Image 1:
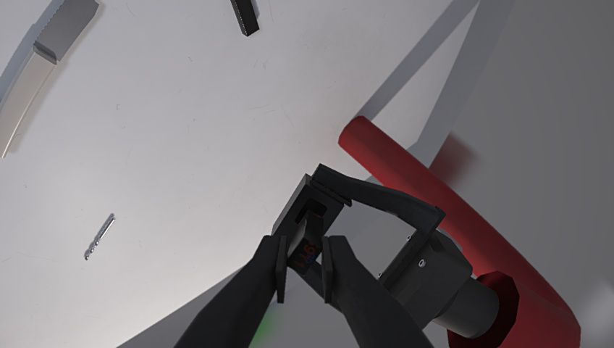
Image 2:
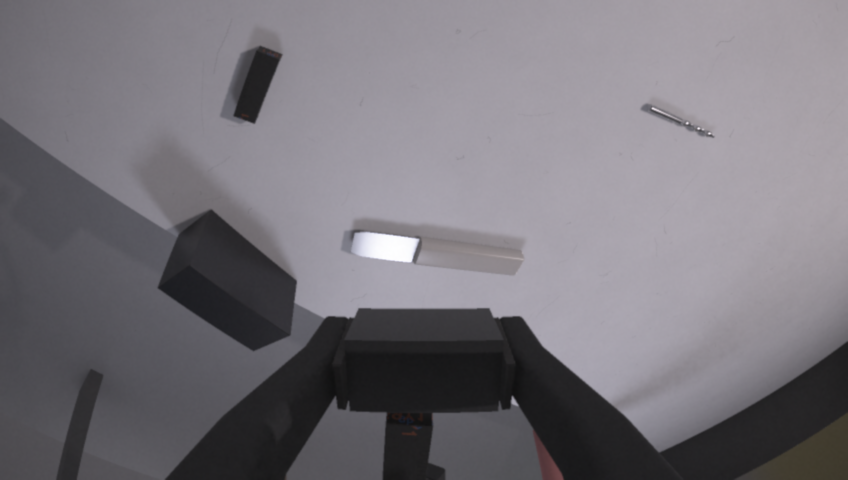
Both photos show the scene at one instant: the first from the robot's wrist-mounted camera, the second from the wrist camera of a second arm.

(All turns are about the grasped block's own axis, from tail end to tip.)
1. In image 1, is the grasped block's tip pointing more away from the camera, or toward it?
Away

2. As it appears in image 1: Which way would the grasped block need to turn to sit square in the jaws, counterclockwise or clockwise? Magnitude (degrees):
Counterclockwise, 32°
